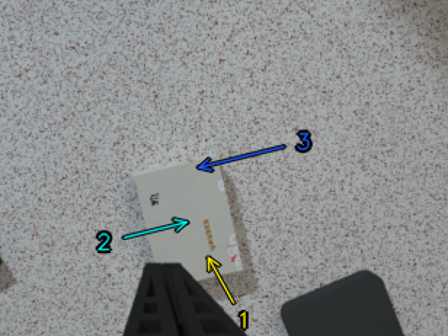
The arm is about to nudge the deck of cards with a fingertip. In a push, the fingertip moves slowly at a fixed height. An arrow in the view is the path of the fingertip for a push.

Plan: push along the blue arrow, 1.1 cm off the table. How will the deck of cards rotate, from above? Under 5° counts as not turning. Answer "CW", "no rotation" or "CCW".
CCW
